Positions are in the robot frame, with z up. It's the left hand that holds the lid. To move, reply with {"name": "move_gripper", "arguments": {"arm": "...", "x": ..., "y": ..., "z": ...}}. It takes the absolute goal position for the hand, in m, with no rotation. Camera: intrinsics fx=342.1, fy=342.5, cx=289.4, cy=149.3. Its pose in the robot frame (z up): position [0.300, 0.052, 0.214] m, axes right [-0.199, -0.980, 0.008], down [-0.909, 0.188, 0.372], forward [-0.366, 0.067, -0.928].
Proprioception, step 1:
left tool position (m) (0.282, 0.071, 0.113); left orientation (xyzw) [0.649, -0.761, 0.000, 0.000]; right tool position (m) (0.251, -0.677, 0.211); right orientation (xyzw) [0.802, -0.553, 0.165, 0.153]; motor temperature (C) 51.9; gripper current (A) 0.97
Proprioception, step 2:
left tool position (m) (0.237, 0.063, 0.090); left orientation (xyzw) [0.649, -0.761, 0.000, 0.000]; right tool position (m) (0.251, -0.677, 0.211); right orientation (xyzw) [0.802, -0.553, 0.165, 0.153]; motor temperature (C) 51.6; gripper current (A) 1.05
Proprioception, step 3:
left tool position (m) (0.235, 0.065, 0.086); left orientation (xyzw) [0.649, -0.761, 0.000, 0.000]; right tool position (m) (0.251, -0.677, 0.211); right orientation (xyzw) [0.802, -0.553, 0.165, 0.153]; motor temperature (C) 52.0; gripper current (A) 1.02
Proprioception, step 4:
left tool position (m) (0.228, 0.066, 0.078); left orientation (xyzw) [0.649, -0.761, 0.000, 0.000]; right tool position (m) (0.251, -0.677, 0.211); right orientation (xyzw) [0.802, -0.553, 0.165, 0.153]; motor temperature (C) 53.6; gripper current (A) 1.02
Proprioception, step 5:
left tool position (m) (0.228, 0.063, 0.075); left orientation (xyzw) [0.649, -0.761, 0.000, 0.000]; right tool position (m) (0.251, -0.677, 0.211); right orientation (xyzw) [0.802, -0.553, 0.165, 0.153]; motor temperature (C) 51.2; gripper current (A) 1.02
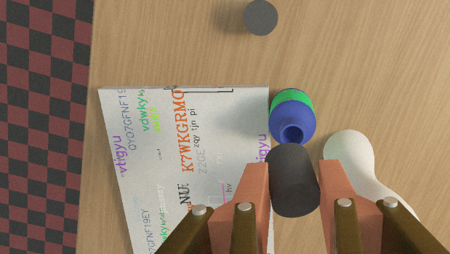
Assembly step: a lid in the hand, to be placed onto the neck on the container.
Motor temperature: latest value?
51.2 C

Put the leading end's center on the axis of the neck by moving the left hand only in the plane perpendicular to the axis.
{"name": "move_gripper", "arguments": {"arm": "left", "x": 0.224, "y": 0.060, "z": 0.075}}

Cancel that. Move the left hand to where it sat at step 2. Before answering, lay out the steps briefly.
Now at (0.228, 0.063, 0.075)
Move by (0.009, 0.000, 0.015)
x: 0.228 + 0.009 = 0.237
y: 0.063 + 0.000 = 0.063
z: 0.075 + 0.015 = 0.090
So: {"name": "move_gripper", "arguments": {"arm": "left", "x": 0.237, "y": 0.063, "z": 0.090}}

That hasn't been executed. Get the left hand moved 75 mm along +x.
{"name": "move_gripper", "arguments": {"arm": "left", "x": 0.303, "y": 0.063, "z": 0.075}}
